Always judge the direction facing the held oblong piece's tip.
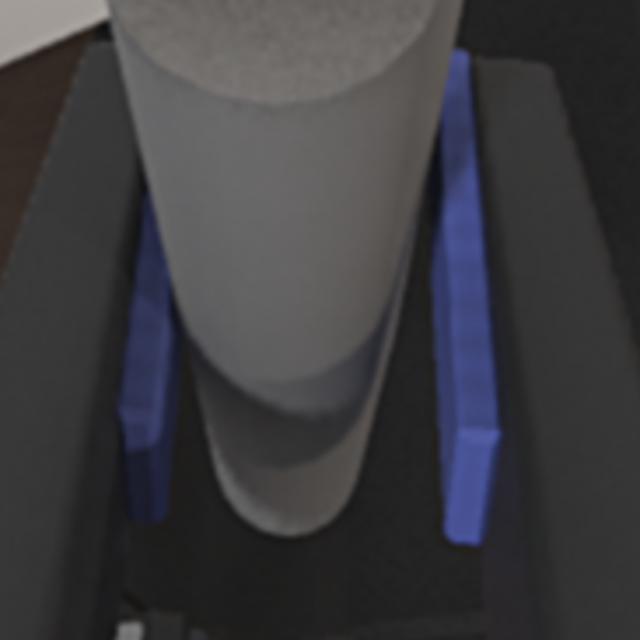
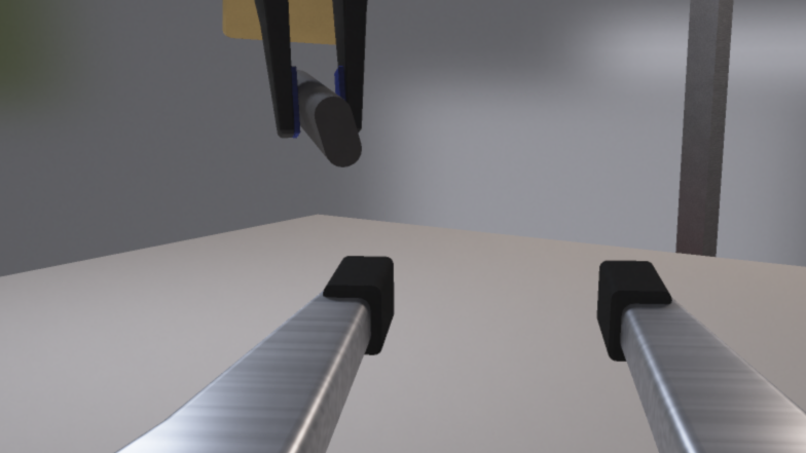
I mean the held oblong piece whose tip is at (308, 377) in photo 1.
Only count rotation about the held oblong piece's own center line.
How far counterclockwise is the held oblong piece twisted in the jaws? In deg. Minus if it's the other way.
16
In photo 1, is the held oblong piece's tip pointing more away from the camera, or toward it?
away
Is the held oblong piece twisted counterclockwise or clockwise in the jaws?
counterclockwise
